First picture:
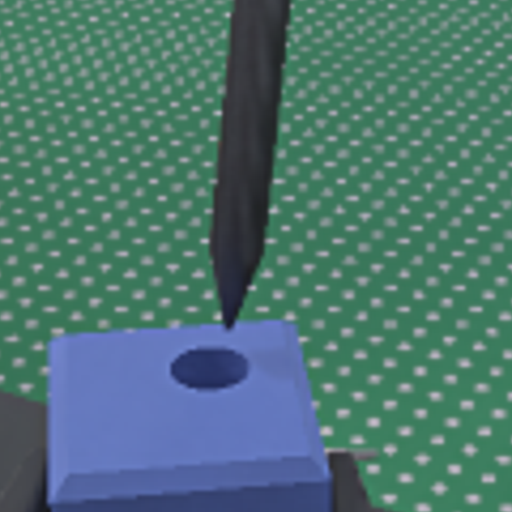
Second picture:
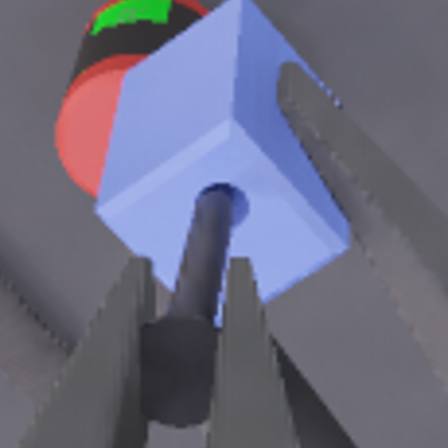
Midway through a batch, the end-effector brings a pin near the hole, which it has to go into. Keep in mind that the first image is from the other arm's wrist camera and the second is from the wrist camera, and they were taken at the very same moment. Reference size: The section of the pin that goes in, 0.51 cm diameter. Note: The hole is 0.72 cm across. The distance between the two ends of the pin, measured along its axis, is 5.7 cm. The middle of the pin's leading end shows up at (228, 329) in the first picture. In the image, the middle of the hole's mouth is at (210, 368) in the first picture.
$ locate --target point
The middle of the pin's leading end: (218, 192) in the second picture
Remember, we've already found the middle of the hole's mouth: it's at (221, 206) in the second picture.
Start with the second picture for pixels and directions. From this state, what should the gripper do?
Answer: Tilt the pin's tail end 2° right and 14° away from the camera, pivoting on its tip. Move the pin 3 mm away from the camera. Then push it straight in.
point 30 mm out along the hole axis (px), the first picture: (200, 57)
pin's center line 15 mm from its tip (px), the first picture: (244, 168)
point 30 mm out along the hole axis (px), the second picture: (209, 345)
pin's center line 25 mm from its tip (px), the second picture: (204, 258)
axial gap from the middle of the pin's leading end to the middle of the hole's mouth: 2 mm
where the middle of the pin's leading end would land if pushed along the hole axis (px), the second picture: (219, 183)
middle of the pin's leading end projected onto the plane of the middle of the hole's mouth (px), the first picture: (228, 349)

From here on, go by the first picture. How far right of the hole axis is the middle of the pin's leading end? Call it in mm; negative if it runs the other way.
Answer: 2

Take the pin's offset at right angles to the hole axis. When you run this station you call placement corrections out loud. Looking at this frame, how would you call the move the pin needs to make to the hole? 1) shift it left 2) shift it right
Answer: 1
